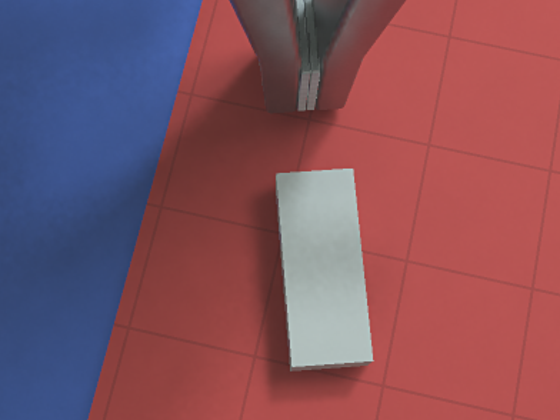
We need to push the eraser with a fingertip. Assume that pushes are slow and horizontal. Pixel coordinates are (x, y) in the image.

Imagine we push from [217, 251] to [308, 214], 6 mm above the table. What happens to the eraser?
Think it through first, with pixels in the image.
In the image, it goes mostly right.
The center of mass is at [321, 269].
The push's line passes above the center of mass.
Pushing right, above the center of mass, turns it clockwise.
Answer: It slides, and turns clockwise by about 30° (seen from above).
